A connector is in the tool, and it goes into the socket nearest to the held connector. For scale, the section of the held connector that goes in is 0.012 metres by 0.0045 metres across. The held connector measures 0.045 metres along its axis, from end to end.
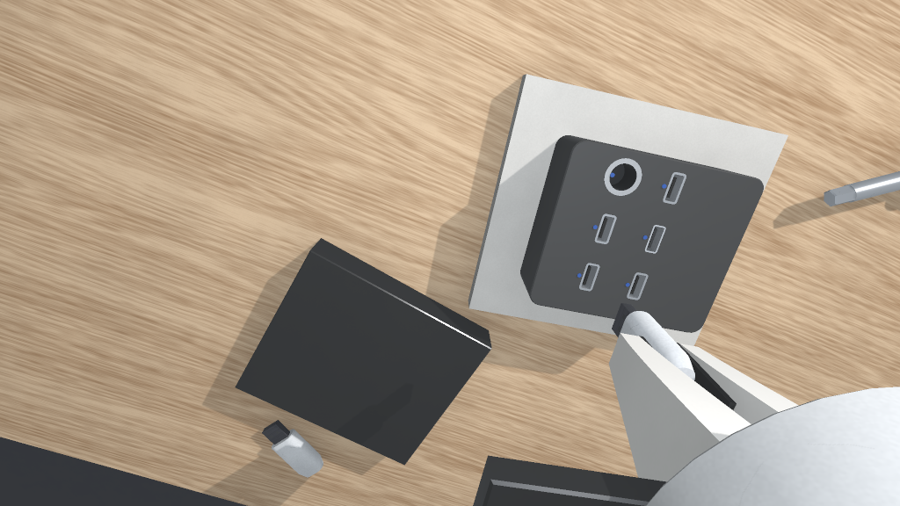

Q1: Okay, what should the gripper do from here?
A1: It's lined up and straight, so push it straight in.
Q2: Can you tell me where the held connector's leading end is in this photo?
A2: (621, 316)
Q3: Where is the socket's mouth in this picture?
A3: (589, 277)
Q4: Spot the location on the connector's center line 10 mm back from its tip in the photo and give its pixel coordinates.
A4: (631, 329)
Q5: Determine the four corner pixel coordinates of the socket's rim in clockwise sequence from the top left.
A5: (588, 264), (597, 266), (590, 289), (580, 287)
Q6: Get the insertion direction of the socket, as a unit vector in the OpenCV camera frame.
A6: [-0.02, -0.33, 0.94]
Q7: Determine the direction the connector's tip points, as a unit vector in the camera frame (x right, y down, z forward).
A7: [-0.02, -0.33, 0.94]
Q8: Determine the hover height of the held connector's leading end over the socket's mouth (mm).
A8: 41
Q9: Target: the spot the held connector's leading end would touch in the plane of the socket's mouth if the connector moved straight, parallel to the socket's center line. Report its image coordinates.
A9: (589, 277)
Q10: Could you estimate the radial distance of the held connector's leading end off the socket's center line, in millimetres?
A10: 0
